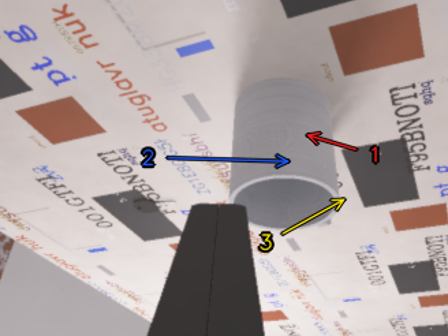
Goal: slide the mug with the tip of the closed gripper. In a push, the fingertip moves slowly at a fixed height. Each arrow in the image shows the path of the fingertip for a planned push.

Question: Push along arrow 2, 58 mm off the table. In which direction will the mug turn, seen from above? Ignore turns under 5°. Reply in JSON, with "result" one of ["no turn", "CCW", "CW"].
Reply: {"result": "CW"}
